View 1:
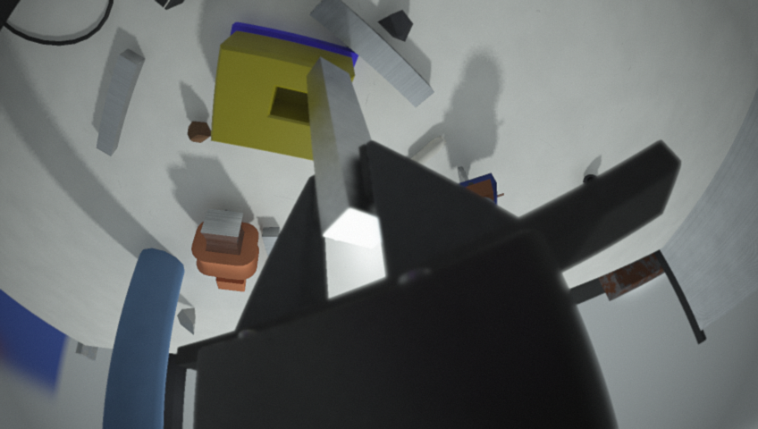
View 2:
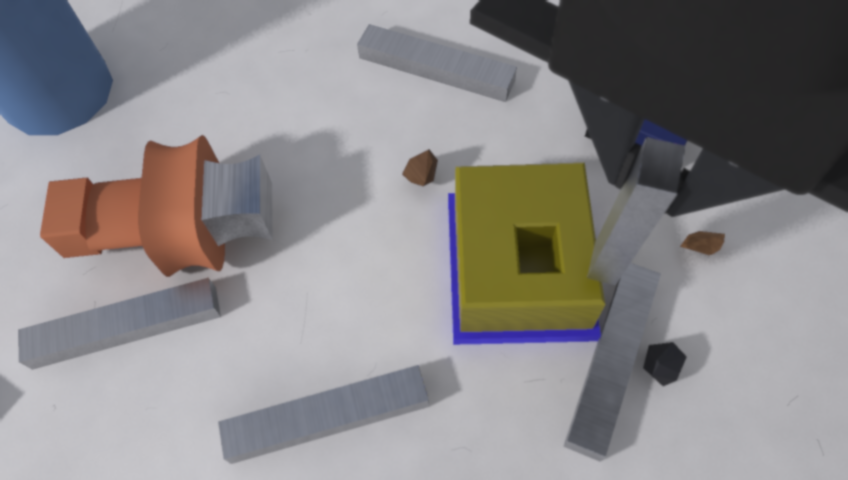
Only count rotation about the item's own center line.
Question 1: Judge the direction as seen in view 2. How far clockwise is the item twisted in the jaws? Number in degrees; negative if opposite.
-19

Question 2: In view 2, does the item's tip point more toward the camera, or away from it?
Away

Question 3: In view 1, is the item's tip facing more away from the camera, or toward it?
Away

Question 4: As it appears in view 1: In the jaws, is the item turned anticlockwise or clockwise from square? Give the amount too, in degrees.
Anticlockwise, 19°
